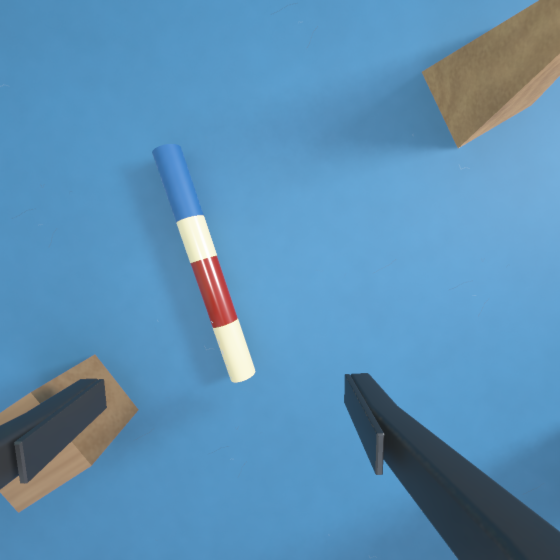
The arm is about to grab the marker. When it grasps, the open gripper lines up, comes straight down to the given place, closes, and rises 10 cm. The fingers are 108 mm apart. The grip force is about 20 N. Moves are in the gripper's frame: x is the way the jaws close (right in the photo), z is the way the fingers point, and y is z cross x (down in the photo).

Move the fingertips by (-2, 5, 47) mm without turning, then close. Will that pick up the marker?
Yes
